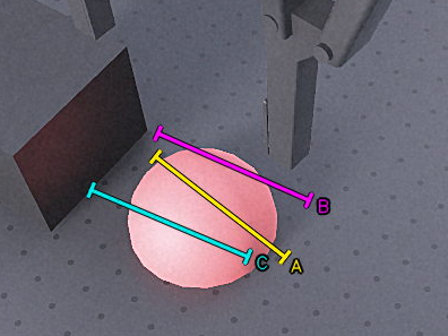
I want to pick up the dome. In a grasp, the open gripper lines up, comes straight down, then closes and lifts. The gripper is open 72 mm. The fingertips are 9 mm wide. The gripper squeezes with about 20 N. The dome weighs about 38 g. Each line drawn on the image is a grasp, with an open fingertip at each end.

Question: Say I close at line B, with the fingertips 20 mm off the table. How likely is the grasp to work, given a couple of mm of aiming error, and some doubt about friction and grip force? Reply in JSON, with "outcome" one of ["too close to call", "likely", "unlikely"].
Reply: {"outcome": "unlikely"}
